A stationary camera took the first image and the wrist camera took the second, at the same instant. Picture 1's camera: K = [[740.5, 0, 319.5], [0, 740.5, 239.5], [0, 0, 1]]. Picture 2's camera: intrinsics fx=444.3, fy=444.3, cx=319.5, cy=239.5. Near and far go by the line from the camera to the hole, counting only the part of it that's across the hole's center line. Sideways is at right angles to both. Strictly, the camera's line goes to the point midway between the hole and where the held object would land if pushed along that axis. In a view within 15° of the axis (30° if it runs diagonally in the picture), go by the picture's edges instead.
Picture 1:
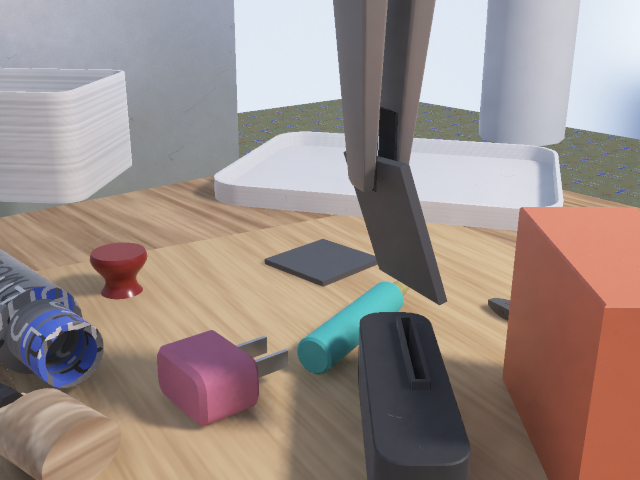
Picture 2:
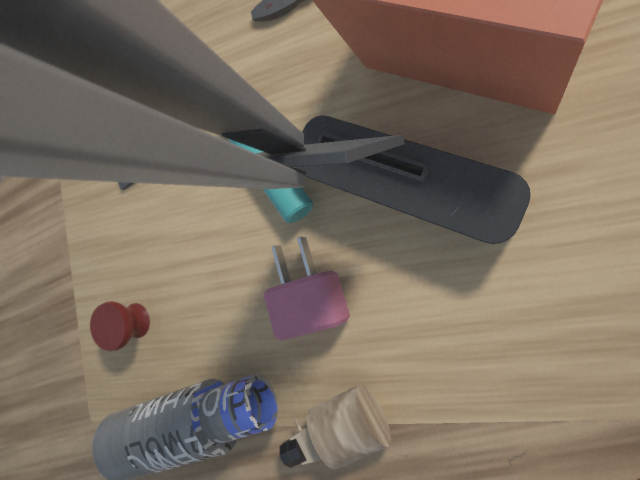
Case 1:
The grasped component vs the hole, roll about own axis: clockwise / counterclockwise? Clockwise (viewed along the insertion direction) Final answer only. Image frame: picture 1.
counterclockwise
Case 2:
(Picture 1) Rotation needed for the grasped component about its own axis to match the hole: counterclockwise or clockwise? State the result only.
clockwise
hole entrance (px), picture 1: (412,345)
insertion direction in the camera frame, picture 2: [0.38, 0.00, 0.92]
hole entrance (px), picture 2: (369,154)
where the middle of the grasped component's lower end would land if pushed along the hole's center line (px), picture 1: (408,341)
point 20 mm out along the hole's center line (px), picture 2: (352,143)
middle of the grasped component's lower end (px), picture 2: (344,145)
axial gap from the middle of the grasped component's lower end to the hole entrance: 20 mm
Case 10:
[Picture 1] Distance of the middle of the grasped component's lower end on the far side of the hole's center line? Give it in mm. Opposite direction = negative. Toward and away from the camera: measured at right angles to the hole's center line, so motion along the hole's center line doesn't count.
2
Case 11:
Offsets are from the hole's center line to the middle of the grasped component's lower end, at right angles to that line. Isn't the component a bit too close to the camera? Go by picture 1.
No
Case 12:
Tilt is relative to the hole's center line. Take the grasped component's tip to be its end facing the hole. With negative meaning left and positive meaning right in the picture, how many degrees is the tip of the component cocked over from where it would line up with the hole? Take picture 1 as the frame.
17.5°
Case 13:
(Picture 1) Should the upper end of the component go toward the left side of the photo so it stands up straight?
No
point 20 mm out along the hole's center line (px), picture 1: (415,286)
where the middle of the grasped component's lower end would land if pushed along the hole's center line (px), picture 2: (362,155)
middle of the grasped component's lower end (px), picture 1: (410,284)
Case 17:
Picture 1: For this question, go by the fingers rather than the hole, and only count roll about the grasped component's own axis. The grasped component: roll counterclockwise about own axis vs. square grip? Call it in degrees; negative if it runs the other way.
-1.0
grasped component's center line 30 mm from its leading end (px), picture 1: (384,194)
